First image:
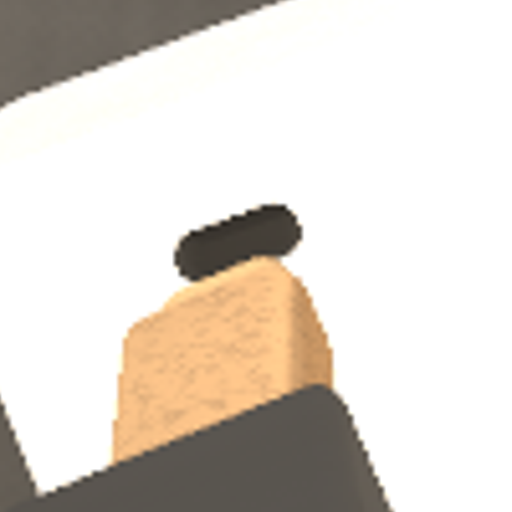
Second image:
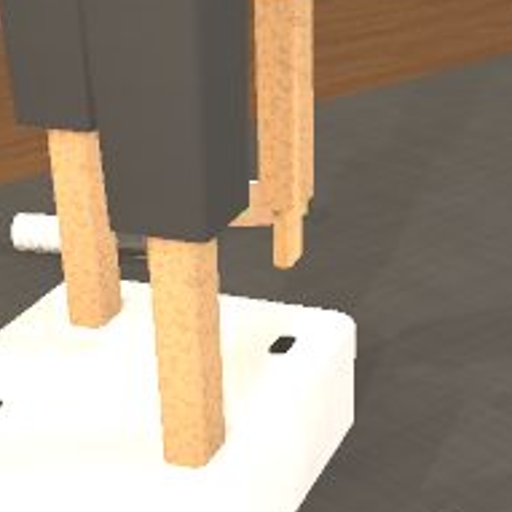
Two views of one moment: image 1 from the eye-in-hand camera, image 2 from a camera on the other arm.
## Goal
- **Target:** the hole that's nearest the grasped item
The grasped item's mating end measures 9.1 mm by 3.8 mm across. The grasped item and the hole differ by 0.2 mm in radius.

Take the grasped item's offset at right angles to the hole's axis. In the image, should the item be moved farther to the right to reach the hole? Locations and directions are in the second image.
No
